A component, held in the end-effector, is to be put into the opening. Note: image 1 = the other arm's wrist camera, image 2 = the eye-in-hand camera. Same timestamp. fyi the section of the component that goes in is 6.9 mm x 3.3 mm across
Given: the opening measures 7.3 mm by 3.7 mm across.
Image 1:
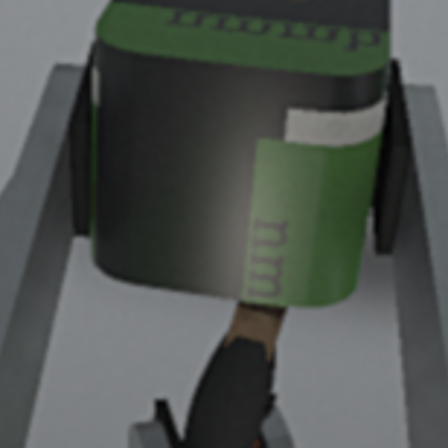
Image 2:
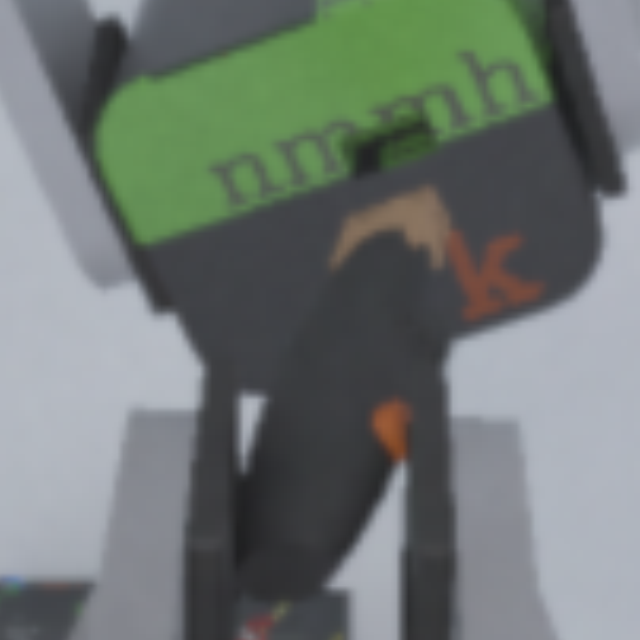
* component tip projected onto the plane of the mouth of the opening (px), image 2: [403, 154]
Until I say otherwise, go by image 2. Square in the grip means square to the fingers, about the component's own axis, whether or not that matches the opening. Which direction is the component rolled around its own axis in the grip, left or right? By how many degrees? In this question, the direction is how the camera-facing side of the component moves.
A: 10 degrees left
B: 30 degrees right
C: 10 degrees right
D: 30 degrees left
D
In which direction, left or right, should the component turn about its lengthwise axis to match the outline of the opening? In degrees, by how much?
right, 5 degrees
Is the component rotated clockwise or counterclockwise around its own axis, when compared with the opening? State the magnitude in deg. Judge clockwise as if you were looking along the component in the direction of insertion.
counterclockwise, 5 degrees
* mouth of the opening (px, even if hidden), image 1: [261, 251]
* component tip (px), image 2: [400, 218]
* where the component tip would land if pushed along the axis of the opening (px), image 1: [268, 247]
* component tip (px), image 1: [262, 306]
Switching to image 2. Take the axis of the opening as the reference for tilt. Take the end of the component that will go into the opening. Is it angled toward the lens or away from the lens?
Toward the lens
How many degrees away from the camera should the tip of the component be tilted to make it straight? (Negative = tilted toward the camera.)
4°
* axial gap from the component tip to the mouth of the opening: 11 mm
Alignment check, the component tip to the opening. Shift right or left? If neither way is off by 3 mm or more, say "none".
none
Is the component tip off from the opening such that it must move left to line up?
yes
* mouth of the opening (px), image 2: [388, 144]
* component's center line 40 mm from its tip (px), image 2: [290, 558]
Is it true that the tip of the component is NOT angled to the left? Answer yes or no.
yes
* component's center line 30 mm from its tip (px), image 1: [217, 441]
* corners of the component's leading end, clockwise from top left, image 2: [348, 215], [431, 184], [452, 221], [369, 251]
